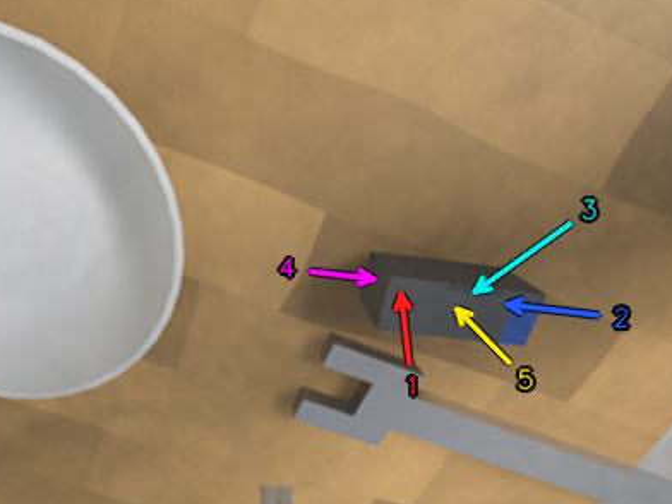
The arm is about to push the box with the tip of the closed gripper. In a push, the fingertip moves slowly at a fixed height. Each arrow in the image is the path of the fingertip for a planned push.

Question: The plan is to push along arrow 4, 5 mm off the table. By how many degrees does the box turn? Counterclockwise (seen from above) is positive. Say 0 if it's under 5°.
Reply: 0
